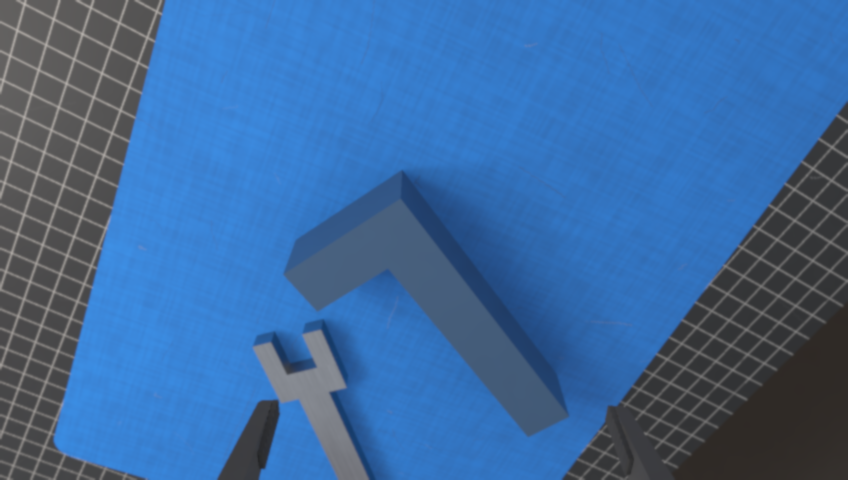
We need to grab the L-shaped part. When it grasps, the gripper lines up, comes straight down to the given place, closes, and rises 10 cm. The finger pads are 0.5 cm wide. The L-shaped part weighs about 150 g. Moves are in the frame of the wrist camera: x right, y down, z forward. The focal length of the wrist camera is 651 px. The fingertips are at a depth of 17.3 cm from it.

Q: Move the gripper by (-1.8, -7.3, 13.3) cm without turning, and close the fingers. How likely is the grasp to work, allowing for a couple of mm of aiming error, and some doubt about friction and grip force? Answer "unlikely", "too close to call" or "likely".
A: unlikely

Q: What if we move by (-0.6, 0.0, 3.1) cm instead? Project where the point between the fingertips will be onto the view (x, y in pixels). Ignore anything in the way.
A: (422, 383)
